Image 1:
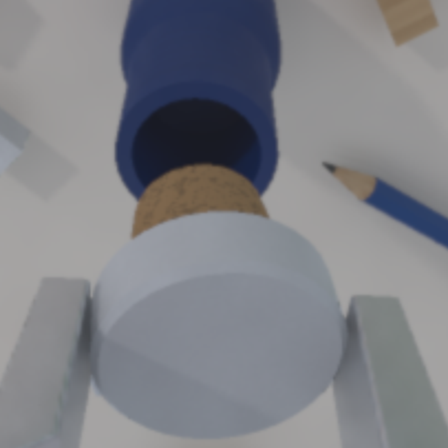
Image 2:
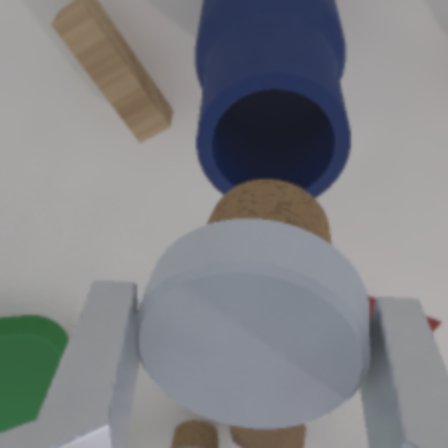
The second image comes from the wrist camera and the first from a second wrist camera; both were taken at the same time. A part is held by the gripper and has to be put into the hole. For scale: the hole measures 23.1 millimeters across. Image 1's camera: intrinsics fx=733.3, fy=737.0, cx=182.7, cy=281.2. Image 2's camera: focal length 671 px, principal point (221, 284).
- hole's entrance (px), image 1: (196, 157)
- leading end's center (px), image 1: (199, 221)
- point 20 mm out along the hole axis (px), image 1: (193, 226)
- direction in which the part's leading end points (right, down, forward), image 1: [-0.07, -0.67, 0.74]
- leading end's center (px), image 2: (269, 231)
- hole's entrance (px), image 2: (273, 146)
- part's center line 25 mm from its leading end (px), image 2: (251, 337)
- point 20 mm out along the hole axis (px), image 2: (275, 208)
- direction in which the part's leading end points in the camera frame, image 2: [0.15, -0.65, 0.75]
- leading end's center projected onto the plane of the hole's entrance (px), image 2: (267, 160)
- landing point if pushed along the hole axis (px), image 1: (201, 143)
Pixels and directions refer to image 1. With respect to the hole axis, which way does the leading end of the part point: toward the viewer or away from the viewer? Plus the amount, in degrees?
0°
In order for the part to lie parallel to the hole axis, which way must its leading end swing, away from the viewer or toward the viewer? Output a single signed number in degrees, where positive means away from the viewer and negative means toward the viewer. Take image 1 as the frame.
0
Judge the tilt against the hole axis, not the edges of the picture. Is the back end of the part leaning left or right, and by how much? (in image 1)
Right, 6°
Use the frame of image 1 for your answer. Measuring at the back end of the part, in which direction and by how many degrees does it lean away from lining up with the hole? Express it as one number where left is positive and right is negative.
-6°
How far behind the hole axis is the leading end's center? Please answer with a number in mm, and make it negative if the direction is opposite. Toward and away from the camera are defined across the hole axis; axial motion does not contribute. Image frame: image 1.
-2.9
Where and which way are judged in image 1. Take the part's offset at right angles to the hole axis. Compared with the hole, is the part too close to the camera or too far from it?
Too close
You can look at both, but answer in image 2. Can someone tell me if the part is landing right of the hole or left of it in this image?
It's landing left of it.
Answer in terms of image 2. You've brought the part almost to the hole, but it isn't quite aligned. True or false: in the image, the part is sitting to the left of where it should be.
True
